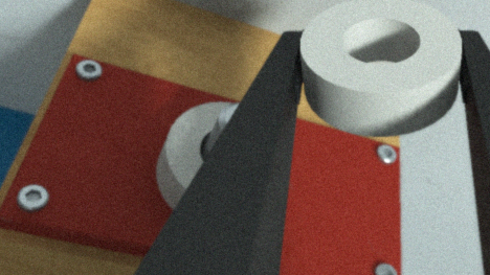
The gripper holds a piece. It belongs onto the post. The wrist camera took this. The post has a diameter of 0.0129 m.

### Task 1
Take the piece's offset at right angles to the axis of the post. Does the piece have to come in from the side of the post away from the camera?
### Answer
No
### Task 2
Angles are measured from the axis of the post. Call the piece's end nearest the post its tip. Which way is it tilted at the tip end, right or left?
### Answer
right
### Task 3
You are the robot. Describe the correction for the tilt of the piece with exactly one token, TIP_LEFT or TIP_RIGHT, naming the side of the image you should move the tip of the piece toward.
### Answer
TIP_LEFT
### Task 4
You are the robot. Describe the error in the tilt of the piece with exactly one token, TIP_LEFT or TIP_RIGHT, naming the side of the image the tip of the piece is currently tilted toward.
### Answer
TIP_RIGHT
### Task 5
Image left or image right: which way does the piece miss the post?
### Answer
Image right
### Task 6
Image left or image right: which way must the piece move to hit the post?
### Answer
Image left
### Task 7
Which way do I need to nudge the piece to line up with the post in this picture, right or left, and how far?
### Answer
Left, 21 mm
